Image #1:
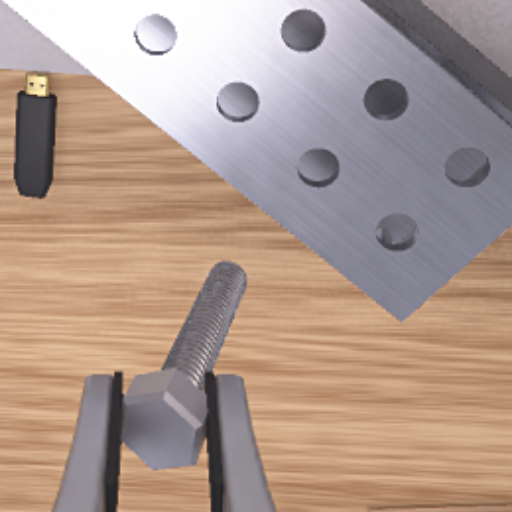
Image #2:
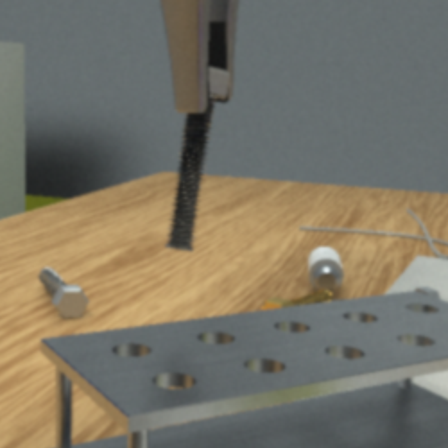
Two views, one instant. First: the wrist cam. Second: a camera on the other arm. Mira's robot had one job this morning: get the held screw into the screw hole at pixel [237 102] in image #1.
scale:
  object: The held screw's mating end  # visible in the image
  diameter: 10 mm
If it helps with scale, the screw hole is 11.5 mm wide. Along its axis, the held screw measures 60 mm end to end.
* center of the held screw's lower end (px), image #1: (228, 277)
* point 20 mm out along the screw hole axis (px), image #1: (234, 130)
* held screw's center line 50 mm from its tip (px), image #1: (172, 402)
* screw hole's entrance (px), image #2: (291, 327)
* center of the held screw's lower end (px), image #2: (179, 249)
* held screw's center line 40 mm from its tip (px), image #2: (197, 129)
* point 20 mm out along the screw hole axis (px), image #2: (296, 266)
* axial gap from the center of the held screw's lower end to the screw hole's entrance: 20.8 mm
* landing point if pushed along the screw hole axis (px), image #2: (177, 309)
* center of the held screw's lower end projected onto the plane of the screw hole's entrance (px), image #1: (232, 236)
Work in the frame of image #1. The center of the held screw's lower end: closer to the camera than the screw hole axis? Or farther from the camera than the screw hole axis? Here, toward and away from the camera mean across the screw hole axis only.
farther
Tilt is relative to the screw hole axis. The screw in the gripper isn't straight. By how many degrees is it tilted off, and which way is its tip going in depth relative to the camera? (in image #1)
2.1°, tip away from the camera
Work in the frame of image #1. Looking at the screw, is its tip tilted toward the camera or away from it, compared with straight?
away
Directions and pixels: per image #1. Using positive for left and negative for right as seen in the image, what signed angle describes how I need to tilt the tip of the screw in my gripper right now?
10.1°
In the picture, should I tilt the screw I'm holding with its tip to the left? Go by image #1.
Yes
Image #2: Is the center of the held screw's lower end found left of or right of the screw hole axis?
left
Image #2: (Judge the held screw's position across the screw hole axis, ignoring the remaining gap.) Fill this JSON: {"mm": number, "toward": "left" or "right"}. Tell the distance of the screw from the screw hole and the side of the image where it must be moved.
{"mm": 37.9, "toward": "right"}
